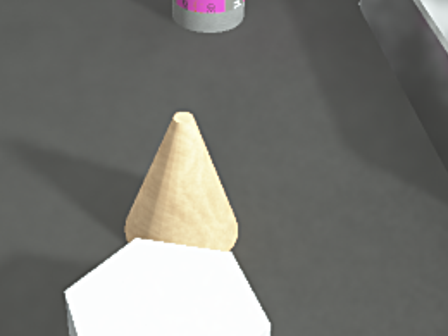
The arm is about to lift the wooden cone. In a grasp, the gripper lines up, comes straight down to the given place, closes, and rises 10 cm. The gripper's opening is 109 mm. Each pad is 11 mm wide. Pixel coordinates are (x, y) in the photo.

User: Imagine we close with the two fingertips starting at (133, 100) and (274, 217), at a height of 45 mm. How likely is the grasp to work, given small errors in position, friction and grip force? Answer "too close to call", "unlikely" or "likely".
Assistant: too close to call
